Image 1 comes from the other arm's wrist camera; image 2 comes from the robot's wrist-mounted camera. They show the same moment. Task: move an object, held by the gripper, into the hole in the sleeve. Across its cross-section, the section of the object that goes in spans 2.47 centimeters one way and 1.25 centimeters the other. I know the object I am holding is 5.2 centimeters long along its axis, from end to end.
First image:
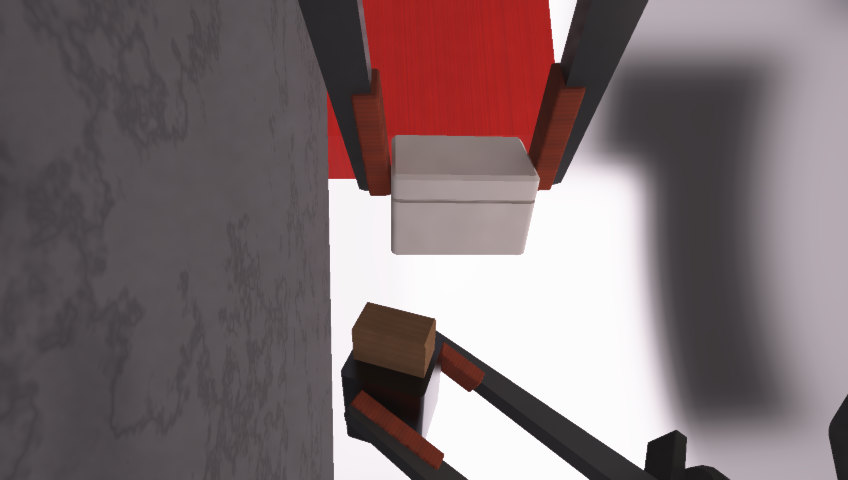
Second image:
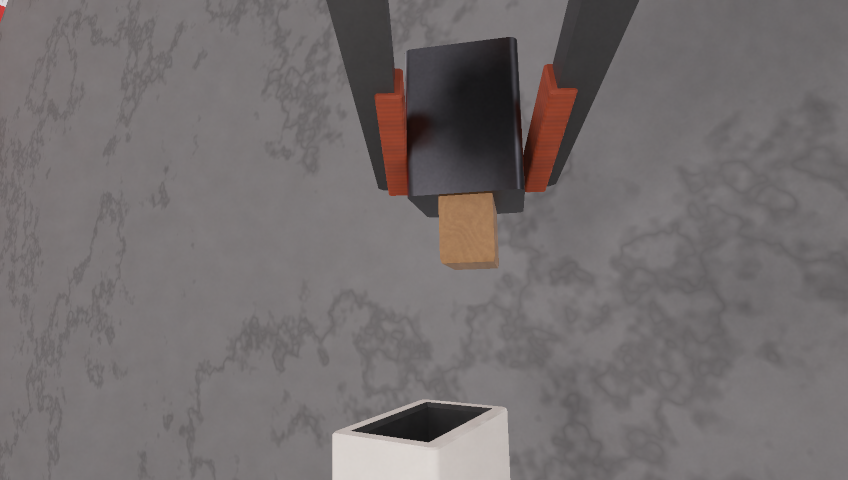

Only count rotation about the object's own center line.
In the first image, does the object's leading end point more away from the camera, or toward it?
toward

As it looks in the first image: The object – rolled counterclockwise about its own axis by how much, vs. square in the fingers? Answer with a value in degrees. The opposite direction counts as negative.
10.2
